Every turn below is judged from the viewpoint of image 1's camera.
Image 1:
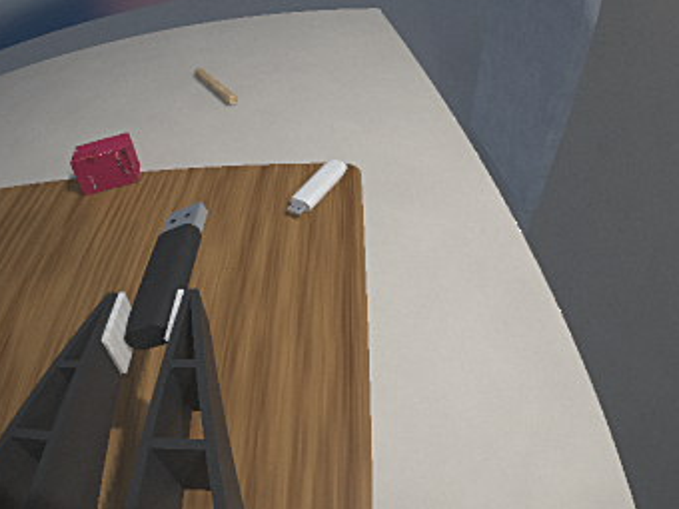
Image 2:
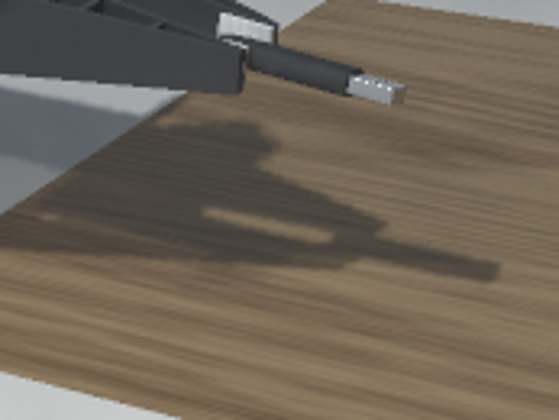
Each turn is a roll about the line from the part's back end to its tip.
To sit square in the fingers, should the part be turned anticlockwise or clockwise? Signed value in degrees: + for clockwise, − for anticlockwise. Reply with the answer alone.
19
